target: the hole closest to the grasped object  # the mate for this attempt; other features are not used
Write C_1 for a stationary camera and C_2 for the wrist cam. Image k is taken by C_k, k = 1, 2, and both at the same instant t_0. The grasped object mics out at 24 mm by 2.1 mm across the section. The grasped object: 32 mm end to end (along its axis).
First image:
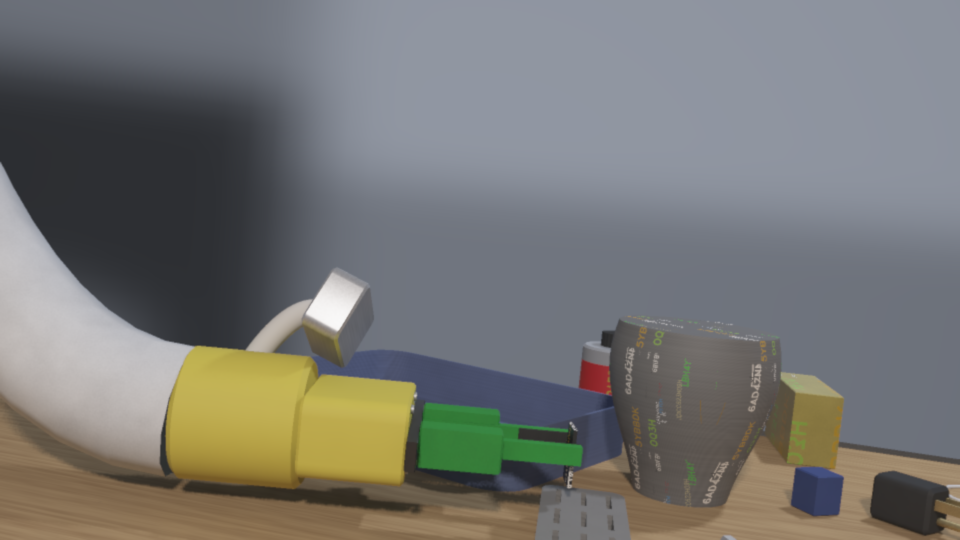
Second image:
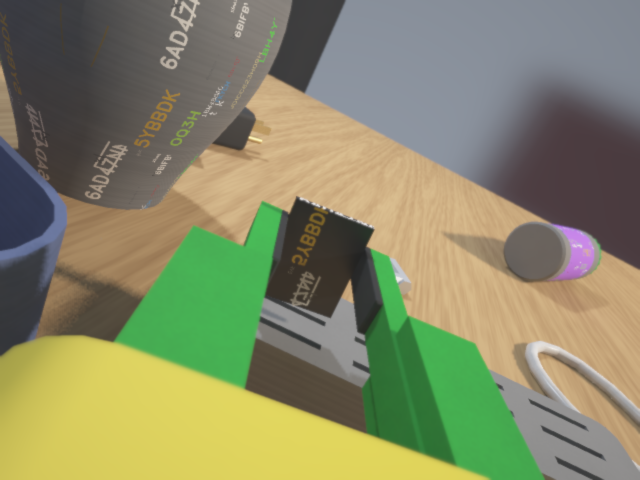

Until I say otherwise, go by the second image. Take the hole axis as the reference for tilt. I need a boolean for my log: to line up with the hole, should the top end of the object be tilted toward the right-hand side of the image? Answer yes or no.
yes

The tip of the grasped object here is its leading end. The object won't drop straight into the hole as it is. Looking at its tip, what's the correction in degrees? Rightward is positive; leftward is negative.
-3°

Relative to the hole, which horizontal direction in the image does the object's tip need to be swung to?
Left

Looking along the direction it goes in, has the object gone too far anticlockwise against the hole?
Yes

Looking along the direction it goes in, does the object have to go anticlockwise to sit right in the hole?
No

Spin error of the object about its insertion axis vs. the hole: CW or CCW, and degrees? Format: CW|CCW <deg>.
CCW 7

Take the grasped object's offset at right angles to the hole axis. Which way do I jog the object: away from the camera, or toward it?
toward
